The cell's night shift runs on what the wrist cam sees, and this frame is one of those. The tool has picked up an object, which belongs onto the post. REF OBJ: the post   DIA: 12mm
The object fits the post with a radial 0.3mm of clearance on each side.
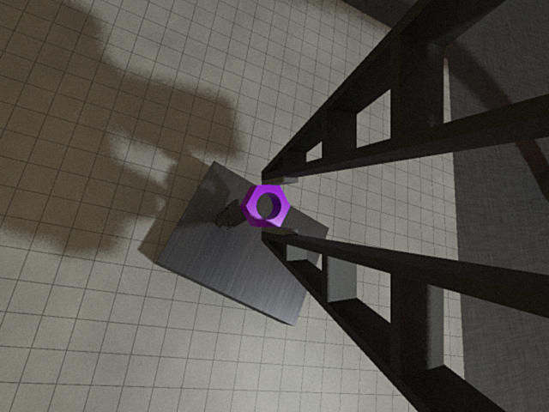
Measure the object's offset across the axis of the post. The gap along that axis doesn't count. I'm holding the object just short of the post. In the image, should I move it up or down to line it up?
down
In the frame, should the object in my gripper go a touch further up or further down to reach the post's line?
down
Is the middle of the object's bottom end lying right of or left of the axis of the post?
Right
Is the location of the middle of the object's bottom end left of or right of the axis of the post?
Right
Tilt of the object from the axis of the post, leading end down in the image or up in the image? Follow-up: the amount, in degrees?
13° up
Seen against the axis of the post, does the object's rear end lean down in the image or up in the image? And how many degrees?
13° down
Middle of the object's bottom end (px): [260, 206]
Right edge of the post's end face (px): [251, 210]
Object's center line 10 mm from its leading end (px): [268, 206]
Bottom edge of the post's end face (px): [240, 221]
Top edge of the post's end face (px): [240, 198]
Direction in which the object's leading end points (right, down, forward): [-0.41, 0.00, 0.91]
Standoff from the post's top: 6.1 mm
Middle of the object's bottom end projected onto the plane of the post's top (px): [256, 208]
